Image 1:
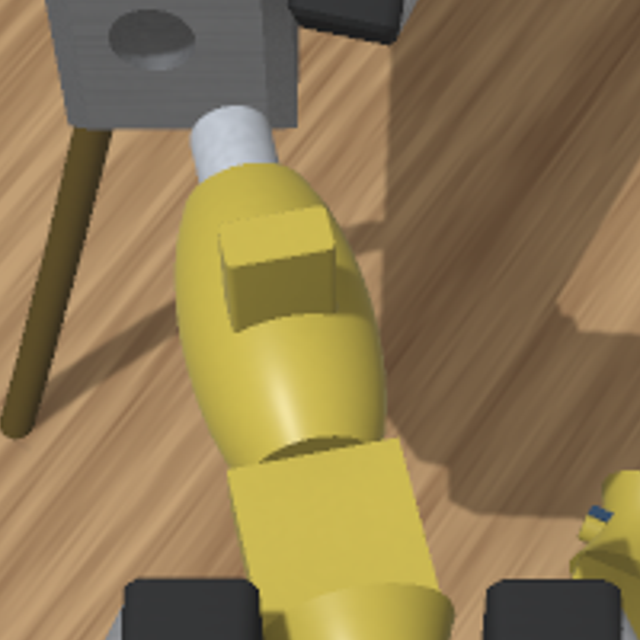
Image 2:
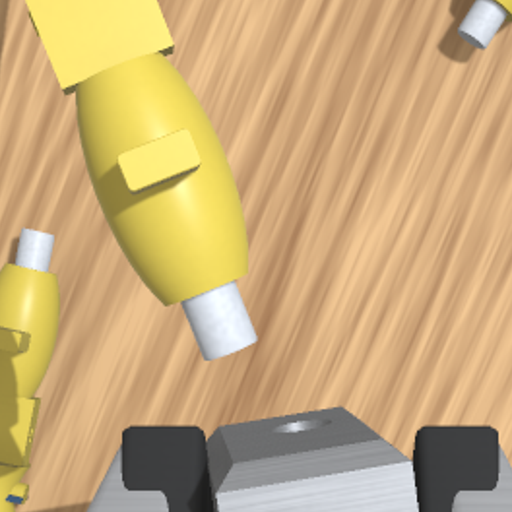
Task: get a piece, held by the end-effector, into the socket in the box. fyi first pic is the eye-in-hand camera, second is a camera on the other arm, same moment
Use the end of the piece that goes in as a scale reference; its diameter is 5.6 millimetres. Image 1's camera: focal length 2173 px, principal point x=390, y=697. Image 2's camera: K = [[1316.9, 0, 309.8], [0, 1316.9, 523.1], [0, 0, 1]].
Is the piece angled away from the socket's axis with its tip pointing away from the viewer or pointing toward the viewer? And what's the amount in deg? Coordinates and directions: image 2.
away, 1°
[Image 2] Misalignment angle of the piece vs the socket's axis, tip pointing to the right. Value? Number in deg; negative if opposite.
13
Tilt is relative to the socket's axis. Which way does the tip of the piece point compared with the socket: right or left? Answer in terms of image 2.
Right
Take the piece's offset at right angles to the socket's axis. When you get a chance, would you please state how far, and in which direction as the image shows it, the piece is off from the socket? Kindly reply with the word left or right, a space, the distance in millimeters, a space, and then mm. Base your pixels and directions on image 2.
left 5.7 mm
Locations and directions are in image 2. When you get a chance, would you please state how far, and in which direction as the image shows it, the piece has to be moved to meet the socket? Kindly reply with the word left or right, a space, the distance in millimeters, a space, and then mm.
right 5.7 mm
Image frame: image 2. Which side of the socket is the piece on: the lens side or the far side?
the lens side
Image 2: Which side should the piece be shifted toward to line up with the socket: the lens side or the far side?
the far side
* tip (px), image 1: x=229, y=132
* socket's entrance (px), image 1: x=152, y=40
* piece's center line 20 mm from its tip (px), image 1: x=289, y=374
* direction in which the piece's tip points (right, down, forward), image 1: [-0.22, -0.89, 0.41]
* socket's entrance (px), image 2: x=301, y=425
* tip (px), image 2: x=231, y=350
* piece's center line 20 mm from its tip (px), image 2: x=151, y=151
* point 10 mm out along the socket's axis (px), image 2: x=286, y=325
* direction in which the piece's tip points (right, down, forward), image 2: [0.36, 0.90, 0.22]
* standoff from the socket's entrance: 8.4 mm
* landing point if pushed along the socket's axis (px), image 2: x=244, y=435
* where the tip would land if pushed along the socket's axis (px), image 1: x=233, y=37
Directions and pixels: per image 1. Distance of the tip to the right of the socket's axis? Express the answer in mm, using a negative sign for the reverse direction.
5.6
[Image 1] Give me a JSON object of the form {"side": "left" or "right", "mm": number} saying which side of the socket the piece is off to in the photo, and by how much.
{"side": "right", "mm": 5.6}
